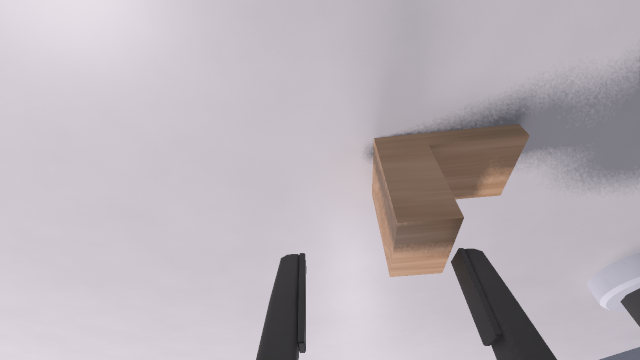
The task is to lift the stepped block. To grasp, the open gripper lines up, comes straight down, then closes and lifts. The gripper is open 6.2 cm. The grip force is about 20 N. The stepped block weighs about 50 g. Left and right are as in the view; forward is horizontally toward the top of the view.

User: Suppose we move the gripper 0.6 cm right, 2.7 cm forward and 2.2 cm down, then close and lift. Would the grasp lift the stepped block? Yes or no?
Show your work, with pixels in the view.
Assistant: Open fingertips: (319, 175) and (471, 170)
Their height above the table: 3.9 cm
Way in: clear.
Between the pads: nothing. They close 0.3 cm to the side of it.
Answer: No
